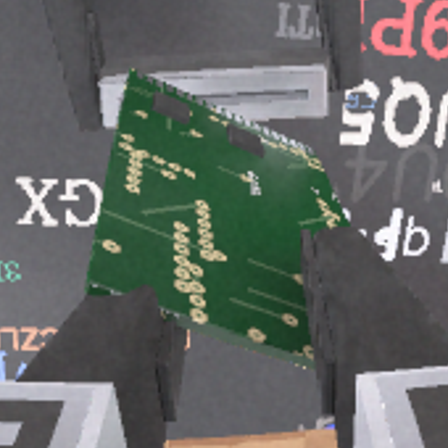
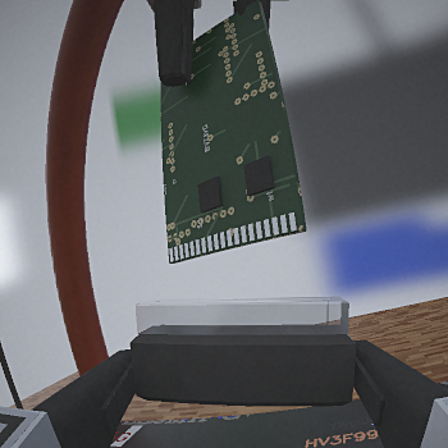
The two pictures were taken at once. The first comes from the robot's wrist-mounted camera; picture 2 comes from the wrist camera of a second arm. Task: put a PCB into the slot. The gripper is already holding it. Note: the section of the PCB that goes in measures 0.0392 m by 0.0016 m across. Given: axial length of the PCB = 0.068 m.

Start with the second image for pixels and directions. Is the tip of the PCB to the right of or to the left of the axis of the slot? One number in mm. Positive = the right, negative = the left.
-3

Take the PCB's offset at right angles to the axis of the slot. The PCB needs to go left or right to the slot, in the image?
Right

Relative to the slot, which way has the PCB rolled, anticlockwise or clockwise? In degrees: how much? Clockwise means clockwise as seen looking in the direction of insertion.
Clockwise, 30°

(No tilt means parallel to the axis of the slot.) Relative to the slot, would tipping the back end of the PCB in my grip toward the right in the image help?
Yes

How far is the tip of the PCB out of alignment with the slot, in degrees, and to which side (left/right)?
5 degrees, right

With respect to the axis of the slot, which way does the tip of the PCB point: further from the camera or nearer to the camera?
Nearer

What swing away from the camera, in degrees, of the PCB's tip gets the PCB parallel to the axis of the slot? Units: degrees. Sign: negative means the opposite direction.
8

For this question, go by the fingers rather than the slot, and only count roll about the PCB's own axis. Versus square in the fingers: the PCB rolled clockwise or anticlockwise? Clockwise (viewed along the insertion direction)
Clockwise
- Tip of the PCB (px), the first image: x=223, y=112
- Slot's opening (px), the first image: x=213, y=99
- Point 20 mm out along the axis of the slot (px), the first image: x=207, y=124
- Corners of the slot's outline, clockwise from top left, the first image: x=118, y=100, x=308, y=90, x=309, y=99, x=119, y=109
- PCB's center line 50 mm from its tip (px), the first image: x=252, y=256
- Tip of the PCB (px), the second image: x=227, y=249
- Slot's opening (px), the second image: x=240, y=299
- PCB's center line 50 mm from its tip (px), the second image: x=209, y=74
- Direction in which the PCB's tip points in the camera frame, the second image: [0.11, 0.99, 0.01]
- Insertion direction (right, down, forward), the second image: [0.03, 0.99, 0.14]
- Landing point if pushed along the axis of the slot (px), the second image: x=228, y=299
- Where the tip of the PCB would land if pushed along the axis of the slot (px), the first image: x=225, y=99
